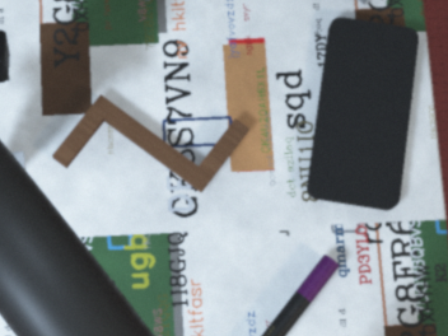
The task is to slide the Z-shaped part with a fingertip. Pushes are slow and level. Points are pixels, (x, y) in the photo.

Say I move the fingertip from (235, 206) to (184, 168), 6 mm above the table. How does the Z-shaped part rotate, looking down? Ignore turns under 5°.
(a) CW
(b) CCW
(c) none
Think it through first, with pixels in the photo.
In the photo, it goes mostly left.
The center of mass is at (150, 143).
The push's line passes through the center of mass.
Pushing left, through the center of mass, slides it with almost no turn.
Answer: c
